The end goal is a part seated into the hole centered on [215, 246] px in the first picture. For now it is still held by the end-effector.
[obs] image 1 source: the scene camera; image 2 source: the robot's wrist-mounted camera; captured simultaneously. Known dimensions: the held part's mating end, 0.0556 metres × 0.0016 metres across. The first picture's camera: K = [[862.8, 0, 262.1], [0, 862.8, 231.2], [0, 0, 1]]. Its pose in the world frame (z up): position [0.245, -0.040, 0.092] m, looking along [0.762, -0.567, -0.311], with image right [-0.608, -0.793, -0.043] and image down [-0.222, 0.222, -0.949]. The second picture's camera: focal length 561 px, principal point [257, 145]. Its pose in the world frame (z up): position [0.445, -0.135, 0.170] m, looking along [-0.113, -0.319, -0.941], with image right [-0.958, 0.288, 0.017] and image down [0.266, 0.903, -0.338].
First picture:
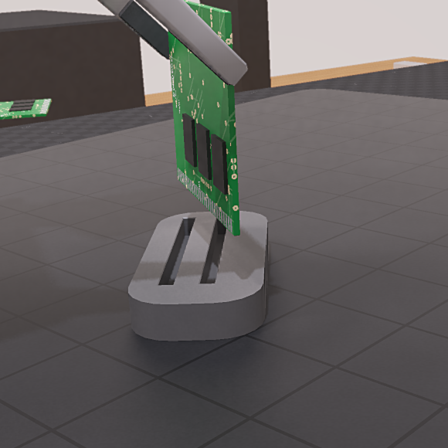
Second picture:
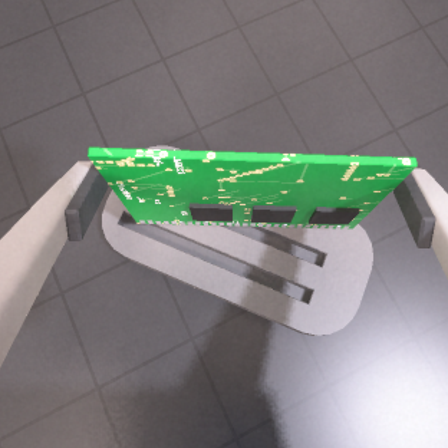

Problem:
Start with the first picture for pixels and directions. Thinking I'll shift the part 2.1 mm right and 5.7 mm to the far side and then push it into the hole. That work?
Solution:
No. Roll the part 21.2° clockwise, as seen from its top. Then make that move, and push it straight in.
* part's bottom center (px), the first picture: [205, 204]
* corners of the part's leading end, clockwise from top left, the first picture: [178, 180], [183, 179], [239, 234], [233, 235]
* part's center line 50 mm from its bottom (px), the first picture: [195, 18]
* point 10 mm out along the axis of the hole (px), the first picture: [213, 212]
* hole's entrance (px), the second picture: [229, 221]
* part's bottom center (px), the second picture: [245, 223]
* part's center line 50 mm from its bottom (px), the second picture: [253, 163]
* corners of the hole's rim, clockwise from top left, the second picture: [140, 177], [326, 253], [322, 266], [134, 189]
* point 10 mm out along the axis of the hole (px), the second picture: [227, 213]
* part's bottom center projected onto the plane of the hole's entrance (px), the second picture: [246, 233]
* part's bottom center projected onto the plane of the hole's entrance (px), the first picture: [208, 253]
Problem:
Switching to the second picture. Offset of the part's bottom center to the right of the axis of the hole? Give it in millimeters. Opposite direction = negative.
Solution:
+4.9
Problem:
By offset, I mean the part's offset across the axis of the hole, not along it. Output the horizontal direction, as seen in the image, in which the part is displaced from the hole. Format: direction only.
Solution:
right
